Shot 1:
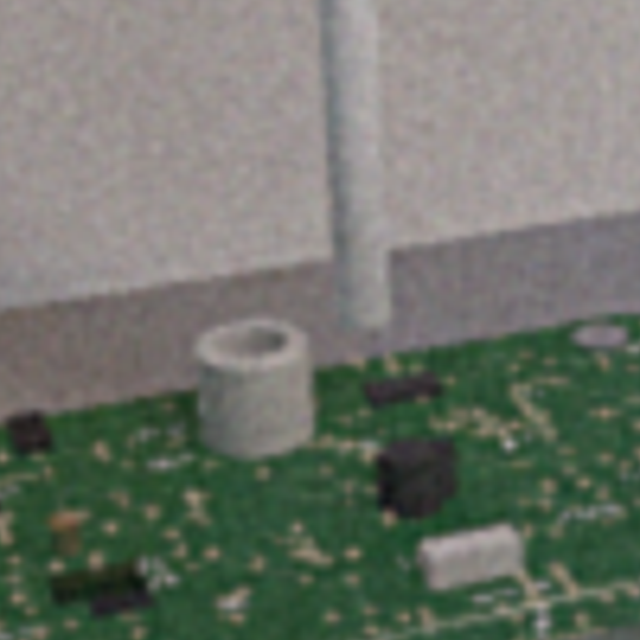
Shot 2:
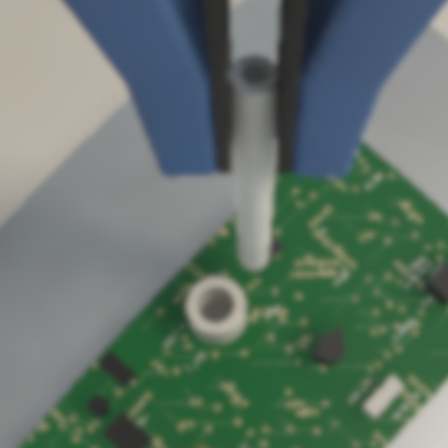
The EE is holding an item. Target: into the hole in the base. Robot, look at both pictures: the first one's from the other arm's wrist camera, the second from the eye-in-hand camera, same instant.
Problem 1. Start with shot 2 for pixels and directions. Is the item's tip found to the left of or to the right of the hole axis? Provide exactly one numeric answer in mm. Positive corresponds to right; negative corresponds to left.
9.8
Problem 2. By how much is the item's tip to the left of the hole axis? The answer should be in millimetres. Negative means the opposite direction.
-9.8
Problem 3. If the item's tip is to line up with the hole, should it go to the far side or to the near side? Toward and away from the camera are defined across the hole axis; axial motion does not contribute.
near side
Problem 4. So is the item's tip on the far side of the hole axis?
yes
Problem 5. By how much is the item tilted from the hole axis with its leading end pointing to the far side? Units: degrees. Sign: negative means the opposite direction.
0
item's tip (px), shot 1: (362, 317)
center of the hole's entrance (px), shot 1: (251, 342)
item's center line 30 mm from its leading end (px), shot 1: (351, 90)
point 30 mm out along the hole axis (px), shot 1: (234, 111)
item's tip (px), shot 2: (253, 256)
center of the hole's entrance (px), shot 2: (215, 304)
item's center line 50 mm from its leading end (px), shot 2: (254, 170)
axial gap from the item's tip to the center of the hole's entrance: 0.1 mm
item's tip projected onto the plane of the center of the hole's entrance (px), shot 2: (253, 256)
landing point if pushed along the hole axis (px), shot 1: (362, 318)
